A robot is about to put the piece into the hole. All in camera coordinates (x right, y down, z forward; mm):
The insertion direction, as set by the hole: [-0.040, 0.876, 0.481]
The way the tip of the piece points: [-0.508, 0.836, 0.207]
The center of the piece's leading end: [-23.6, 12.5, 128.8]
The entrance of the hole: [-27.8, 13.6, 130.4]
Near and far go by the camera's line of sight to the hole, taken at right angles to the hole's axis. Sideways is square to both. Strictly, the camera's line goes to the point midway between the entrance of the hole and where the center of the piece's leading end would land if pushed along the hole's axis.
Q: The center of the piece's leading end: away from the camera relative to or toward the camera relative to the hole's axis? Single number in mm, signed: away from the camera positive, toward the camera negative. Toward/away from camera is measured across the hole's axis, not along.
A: -1.7
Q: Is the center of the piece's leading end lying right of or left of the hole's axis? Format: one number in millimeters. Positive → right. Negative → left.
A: 3.9
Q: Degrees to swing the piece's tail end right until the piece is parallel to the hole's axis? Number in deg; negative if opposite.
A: -31
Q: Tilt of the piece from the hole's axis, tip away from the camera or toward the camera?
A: Toward
